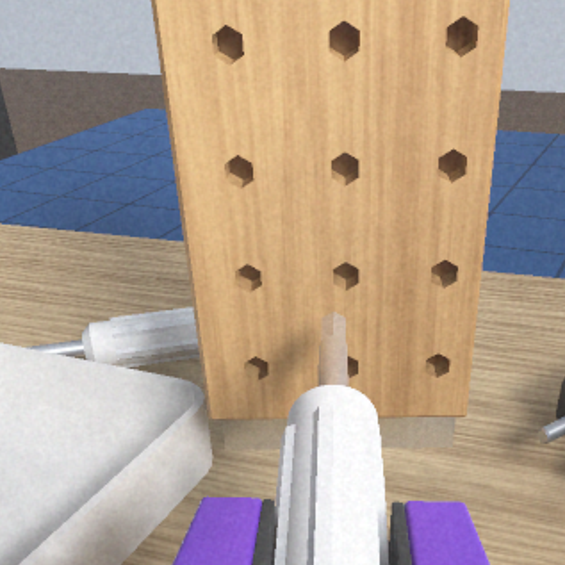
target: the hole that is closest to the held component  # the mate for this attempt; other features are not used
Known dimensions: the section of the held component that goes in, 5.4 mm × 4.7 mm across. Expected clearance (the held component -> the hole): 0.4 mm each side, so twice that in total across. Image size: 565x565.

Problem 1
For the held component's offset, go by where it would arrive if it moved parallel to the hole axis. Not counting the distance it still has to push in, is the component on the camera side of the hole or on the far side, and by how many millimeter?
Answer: On the far side, 4.1 mm.
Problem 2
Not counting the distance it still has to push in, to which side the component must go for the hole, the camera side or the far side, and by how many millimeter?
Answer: To the camera side, 4.1 mm.
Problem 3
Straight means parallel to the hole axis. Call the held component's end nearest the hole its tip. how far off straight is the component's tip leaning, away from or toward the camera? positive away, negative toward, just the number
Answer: -3°
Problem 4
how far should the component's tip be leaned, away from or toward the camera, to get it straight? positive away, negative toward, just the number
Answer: +3°
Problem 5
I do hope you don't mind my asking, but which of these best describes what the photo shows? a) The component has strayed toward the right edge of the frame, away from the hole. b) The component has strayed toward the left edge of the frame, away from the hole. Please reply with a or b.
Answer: b
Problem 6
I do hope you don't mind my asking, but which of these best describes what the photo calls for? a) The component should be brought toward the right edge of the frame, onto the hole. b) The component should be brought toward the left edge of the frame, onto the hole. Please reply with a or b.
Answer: a
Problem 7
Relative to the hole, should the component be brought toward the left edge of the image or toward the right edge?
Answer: It should be brought toward the right edge.
